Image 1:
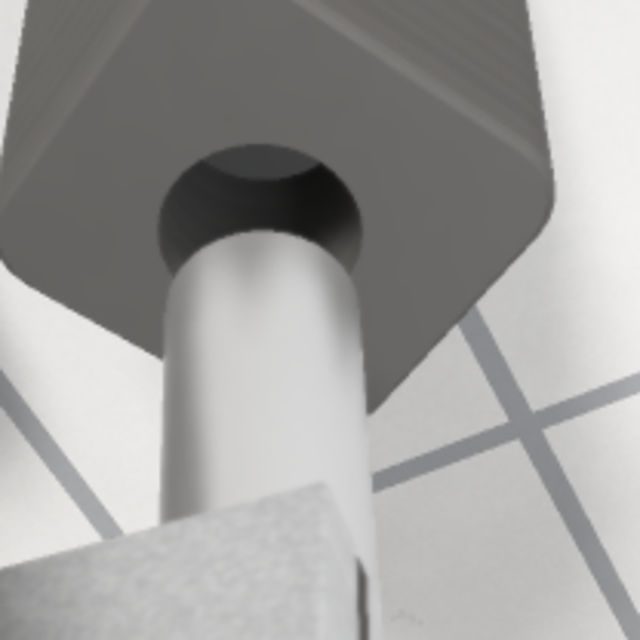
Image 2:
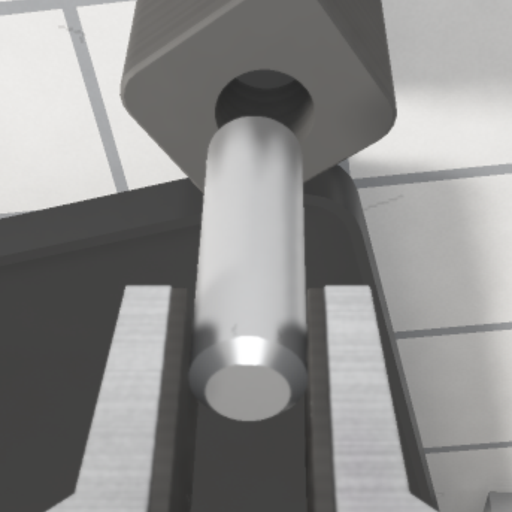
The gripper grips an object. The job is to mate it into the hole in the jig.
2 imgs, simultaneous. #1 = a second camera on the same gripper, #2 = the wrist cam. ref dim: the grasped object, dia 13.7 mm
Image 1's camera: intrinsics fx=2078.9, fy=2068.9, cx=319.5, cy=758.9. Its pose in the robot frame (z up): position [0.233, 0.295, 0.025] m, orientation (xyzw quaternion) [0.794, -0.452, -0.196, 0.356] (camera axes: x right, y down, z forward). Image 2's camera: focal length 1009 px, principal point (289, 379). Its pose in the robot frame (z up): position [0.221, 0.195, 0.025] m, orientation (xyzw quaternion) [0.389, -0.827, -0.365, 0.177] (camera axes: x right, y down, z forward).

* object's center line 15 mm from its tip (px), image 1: (264, 429)
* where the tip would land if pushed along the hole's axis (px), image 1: (263, 217)
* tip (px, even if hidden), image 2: (255, 149)
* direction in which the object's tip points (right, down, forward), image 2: [-0.01, -0.73, 0.69]
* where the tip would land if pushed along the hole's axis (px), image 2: (256, 110)
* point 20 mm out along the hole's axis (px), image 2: (263, 195)
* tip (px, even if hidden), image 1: (262, 298)
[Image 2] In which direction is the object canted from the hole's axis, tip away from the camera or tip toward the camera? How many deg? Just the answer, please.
1 degree away
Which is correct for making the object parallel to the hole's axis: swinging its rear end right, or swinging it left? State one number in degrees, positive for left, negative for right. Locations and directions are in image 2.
0
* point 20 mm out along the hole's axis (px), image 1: (257, 401)
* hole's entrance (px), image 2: (265, 114)
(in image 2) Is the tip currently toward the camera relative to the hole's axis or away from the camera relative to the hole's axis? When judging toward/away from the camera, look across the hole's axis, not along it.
toward
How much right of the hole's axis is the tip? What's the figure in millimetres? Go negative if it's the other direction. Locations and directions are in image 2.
-1.4
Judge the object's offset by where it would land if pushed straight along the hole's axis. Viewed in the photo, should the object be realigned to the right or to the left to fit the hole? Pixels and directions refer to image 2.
Right
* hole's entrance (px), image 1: (260, 234)
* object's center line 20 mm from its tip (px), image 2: (252, 235)
